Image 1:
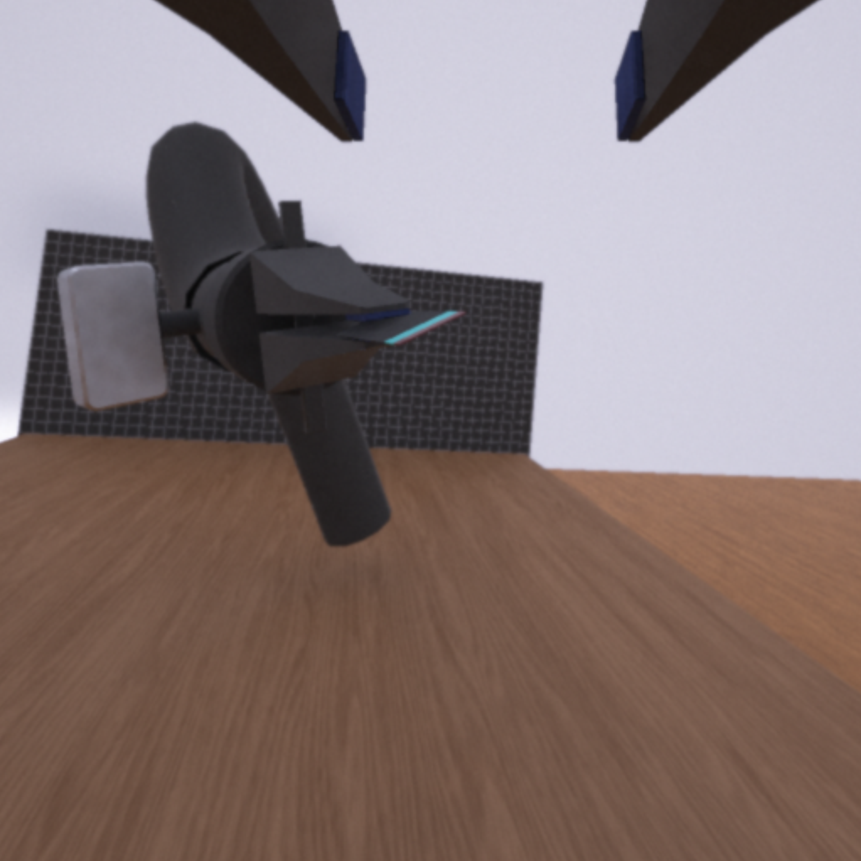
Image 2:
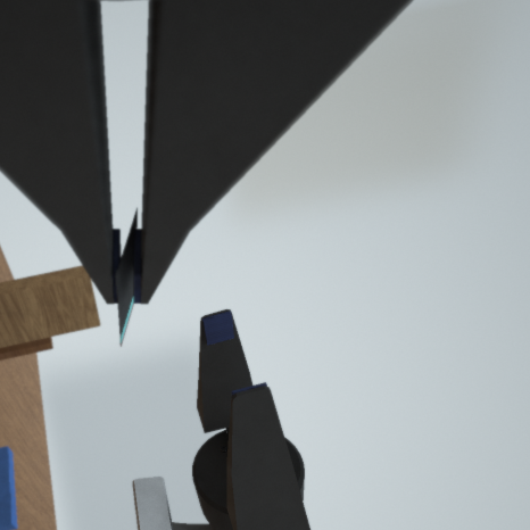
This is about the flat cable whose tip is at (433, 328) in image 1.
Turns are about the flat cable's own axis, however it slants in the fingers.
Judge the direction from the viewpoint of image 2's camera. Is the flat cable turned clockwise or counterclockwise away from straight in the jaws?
Clockwise
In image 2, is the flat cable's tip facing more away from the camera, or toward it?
Away
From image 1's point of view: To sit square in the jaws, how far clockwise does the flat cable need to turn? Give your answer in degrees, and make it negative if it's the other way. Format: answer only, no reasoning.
16
